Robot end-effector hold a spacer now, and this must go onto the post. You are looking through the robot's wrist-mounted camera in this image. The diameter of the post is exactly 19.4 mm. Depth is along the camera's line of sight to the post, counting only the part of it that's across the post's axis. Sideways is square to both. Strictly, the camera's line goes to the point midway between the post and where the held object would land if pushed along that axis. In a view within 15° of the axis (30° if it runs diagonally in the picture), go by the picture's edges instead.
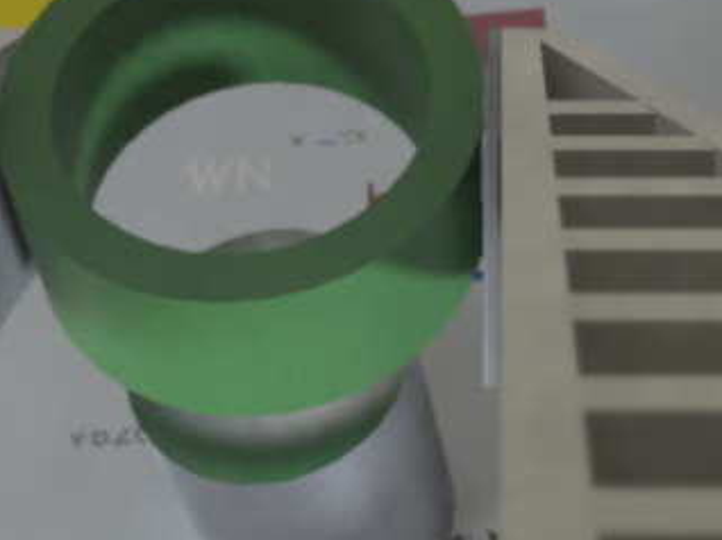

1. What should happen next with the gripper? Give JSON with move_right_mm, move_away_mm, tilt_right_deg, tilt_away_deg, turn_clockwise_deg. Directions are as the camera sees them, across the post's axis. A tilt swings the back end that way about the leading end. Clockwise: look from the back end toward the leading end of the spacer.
{"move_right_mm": -2.8, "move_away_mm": -7.5, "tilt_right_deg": -5, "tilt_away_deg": 1, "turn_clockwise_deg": 0}
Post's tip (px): (268, 350)
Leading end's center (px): (263, 219)
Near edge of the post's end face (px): (312, 472)
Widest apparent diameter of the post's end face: 293 px
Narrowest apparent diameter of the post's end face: 247 px
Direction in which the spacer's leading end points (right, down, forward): [0.00, 0.63, 0.78]
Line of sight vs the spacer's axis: 35 degrees
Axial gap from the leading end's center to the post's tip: 4 mm
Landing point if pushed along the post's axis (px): (274, 249)
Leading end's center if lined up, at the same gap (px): (257, 322)
